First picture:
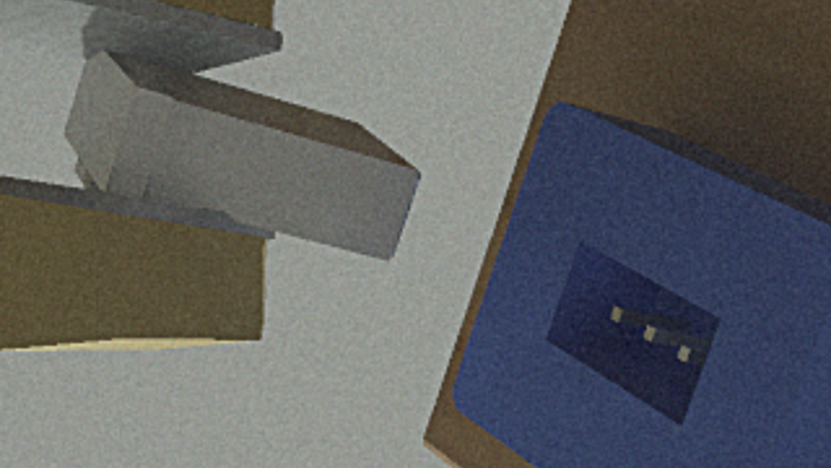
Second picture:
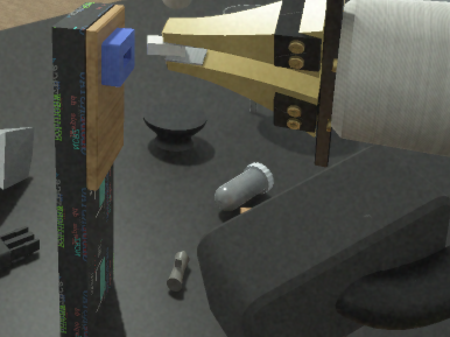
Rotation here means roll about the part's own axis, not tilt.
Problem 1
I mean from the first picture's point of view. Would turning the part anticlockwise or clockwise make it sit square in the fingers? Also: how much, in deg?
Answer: anticlockwise, 24.1 degrees
